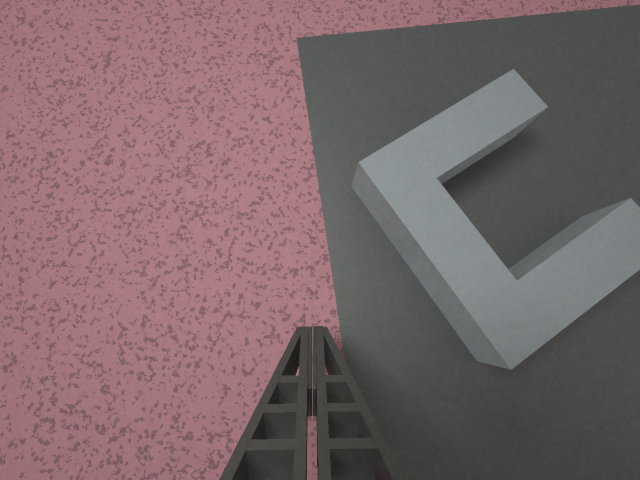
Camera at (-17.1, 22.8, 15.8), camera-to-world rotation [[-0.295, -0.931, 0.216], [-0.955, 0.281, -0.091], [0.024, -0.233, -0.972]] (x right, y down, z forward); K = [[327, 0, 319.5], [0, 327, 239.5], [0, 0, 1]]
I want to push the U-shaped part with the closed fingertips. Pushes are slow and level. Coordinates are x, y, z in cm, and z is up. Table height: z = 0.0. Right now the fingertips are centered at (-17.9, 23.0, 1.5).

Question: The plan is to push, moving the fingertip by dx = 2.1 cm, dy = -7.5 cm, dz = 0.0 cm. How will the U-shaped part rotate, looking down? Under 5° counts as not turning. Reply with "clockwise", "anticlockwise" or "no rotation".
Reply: no rotation
